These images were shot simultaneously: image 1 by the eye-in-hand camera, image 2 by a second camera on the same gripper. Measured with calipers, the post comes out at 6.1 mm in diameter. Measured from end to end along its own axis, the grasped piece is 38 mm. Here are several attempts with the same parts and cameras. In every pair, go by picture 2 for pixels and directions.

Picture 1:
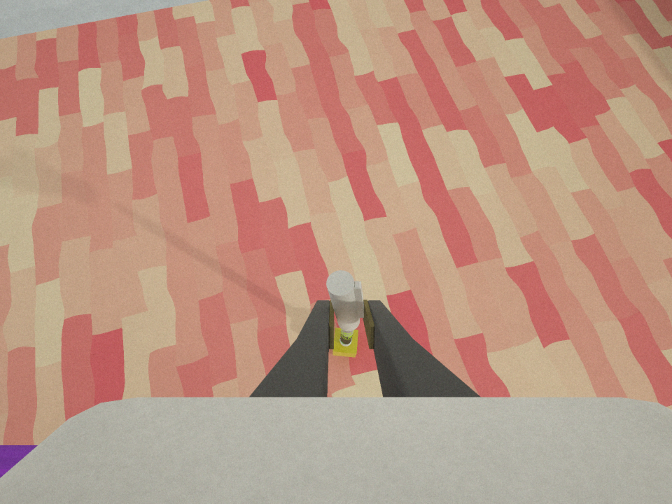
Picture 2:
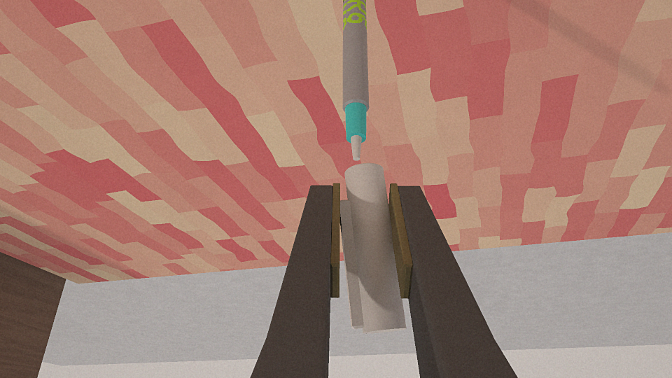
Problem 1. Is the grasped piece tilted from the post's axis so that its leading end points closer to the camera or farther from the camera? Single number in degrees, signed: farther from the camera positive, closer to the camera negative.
-8.5
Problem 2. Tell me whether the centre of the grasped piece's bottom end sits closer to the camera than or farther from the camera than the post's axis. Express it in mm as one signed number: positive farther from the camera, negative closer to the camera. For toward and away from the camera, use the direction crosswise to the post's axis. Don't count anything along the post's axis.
-7.9
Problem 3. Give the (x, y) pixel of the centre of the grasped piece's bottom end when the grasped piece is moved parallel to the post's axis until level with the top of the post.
(363, 142)
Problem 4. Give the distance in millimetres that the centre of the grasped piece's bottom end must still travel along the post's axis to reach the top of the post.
8.3 mm

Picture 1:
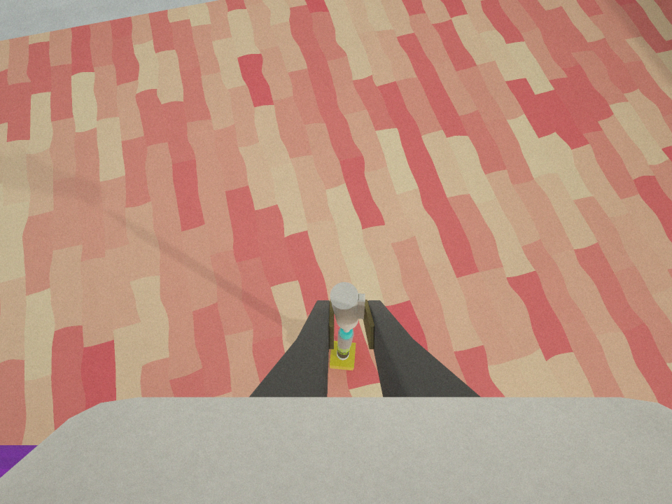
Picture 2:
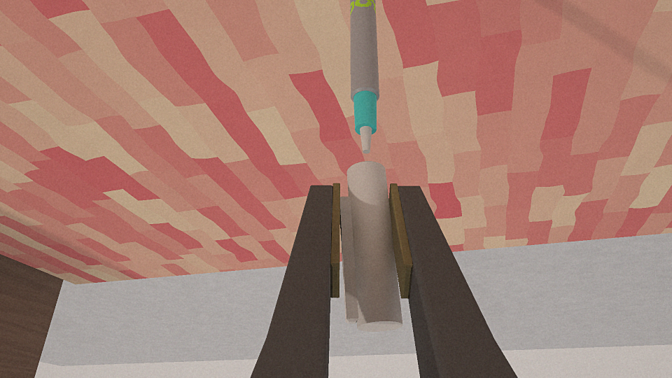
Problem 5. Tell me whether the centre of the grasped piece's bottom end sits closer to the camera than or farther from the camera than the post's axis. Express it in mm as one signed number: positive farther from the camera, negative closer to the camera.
2.4
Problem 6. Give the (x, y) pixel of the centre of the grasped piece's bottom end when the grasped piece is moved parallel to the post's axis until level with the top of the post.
(365, 157)
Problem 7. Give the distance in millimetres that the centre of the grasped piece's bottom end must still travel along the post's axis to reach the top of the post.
3.9 mm

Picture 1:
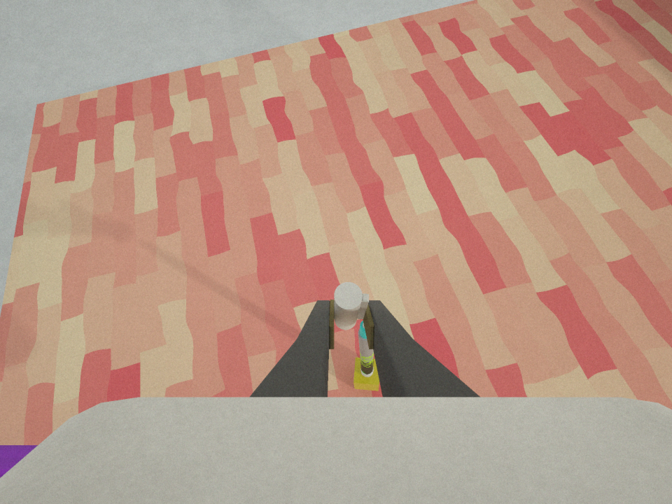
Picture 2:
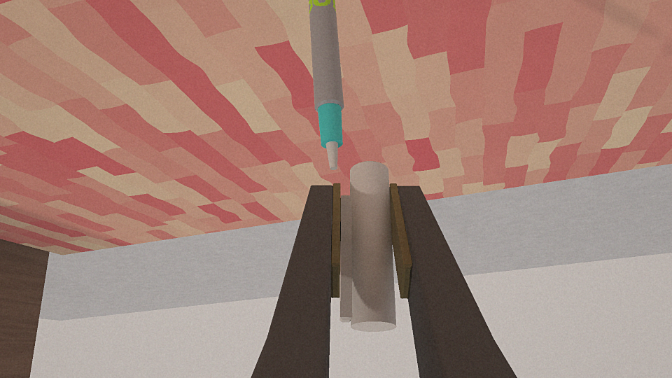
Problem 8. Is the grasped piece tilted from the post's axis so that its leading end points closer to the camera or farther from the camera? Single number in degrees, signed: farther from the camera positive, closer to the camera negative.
7.8
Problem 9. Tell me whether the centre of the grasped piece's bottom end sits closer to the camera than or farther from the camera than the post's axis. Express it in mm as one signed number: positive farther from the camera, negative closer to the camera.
1.2
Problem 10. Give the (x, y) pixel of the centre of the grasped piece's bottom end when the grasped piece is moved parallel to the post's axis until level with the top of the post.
(368, 167)
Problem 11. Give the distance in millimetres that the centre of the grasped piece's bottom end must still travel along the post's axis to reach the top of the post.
0.8 mm

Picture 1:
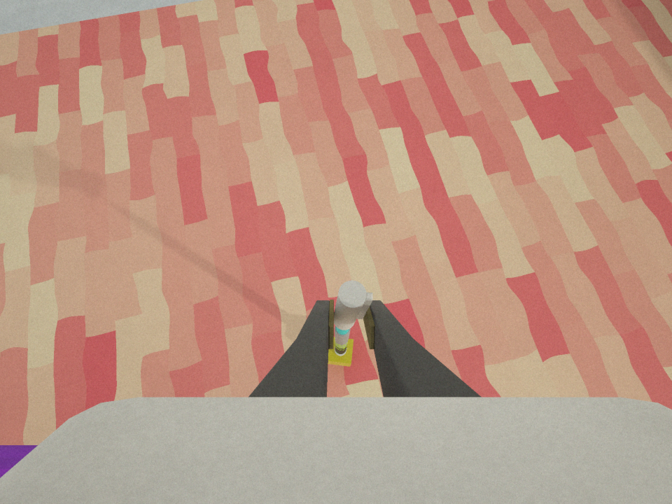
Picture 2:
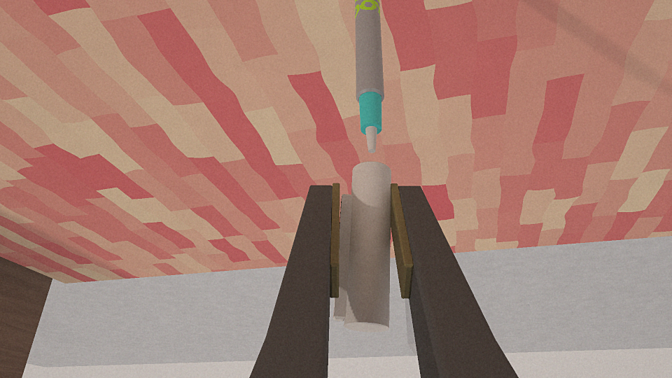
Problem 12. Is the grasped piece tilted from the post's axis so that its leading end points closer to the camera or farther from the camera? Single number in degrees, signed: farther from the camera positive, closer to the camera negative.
-1.1
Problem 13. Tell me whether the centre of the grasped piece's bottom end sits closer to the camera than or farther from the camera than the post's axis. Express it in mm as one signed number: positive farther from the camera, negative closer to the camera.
-0.1
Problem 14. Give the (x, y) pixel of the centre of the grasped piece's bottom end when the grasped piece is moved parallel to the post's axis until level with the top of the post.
(371, 150)
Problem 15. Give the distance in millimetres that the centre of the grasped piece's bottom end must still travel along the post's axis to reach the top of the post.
5.8 mm

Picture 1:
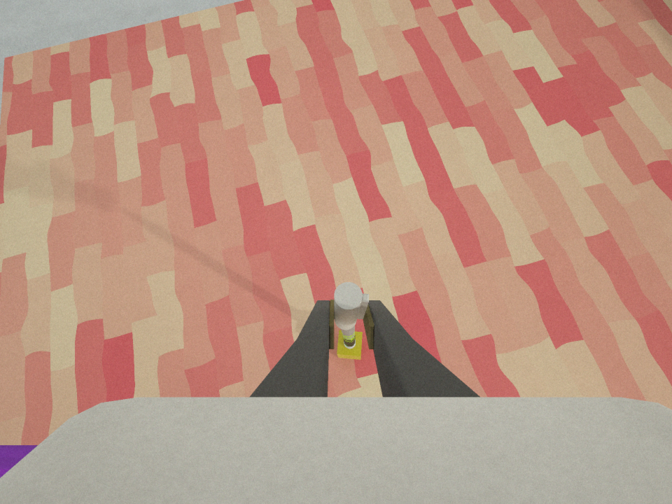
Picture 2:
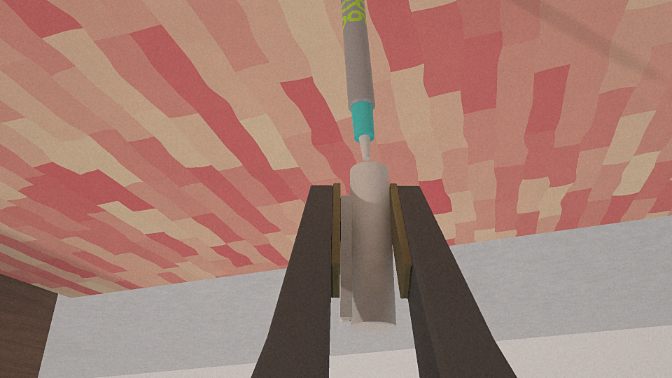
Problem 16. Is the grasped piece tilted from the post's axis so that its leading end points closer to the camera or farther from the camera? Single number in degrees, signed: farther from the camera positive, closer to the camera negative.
0.3
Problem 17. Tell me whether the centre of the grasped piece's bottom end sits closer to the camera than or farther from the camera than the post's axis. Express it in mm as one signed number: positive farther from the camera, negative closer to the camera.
-5.3
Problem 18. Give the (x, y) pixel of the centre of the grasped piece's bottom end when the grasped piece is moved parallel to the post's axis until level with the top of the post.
(367, 147)
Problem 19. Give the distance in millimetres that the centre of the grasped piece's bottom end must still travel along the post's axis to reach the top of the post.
6.8 mm

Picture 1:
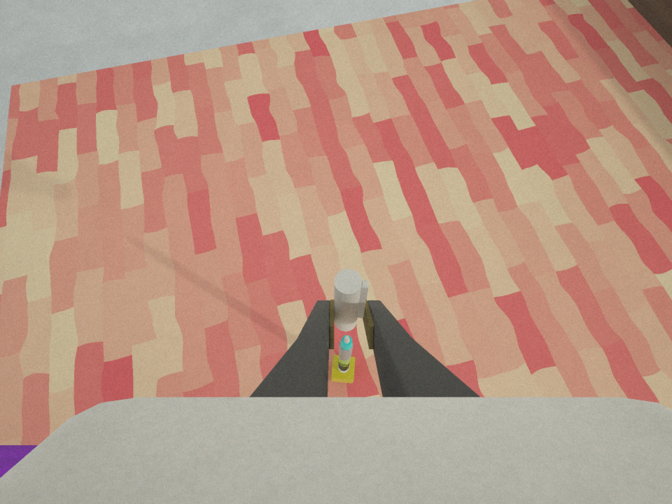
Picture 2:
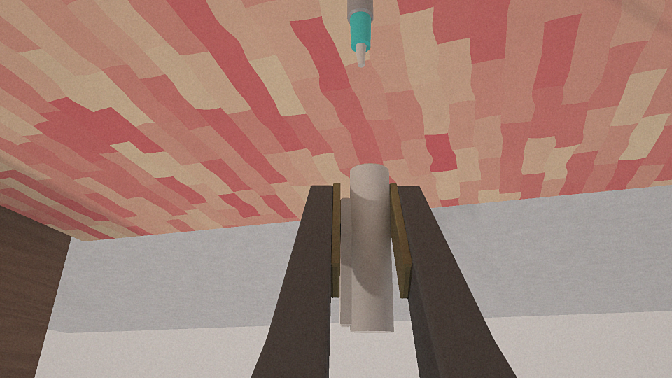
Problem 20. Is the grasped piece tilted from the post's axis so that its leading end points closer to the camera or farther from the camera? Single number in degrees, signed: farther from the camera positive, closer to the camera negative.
-5.7
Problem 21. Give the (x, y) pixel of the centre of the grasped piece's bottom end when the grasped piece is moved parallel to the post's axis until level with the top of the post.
(366, 65)
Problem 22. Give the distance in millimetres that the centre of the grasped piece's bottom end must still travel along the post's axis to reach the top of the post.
32.3 mm
